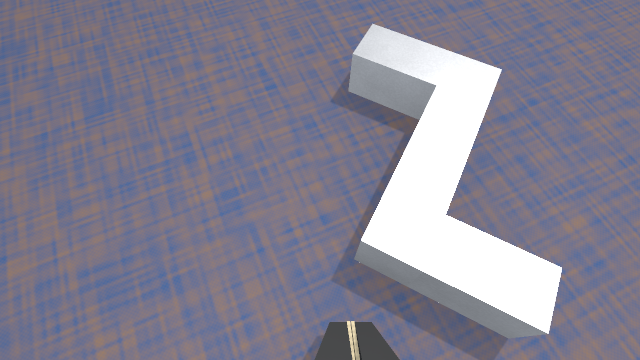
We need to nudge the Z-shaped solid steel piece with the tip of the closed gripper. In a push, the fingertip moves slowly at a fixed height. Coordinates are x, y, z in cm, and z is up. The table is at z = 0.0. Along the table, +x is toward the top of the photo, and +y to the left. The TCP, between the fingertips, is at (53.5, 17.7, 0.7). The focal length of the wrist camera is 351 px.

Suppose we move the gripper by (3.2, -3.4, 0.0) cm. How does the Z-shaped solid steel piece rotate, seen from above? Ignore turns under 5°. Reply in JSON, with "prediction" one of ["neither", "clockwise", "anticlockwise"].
{"prediction": "anticlockwise"}
